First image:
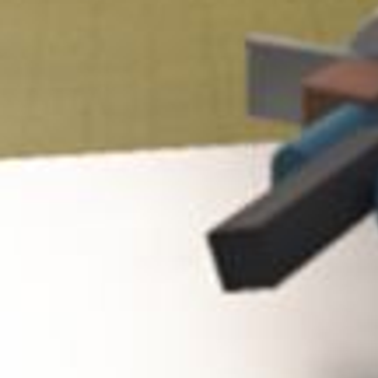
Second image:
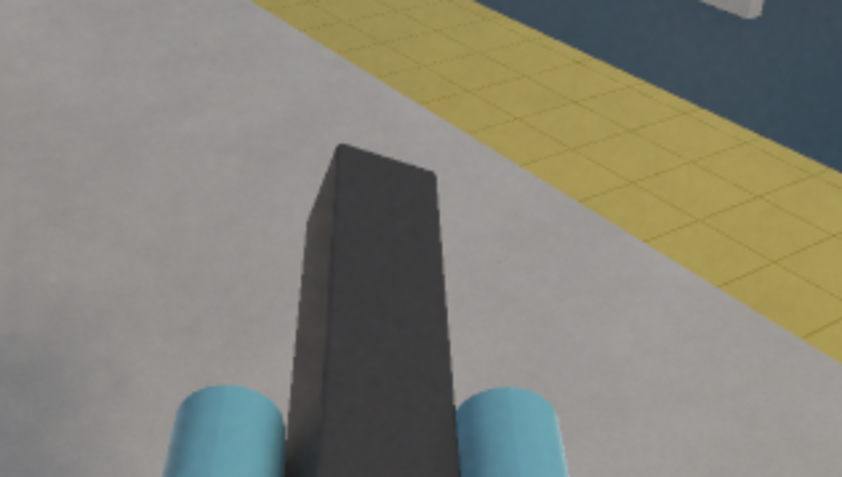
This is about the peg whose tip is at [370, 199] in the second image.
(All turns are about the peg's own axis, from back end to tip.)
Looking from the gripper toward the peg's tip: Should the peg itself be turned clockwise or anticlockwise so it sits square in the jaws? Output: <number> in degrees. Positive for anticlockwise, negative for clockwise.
+19.0

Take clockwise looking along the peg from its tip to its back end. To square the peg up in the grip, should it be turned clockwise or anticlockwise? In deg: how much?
Clockwise, 19.0°

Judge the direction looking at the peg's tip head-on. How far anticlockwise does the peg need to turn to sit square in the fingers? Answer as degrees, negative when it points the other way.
-19.0

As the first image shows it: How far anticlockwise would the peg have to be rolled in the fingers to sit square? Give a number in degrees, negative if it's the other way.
-19.0

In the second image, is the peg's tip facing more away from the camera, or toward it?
Away
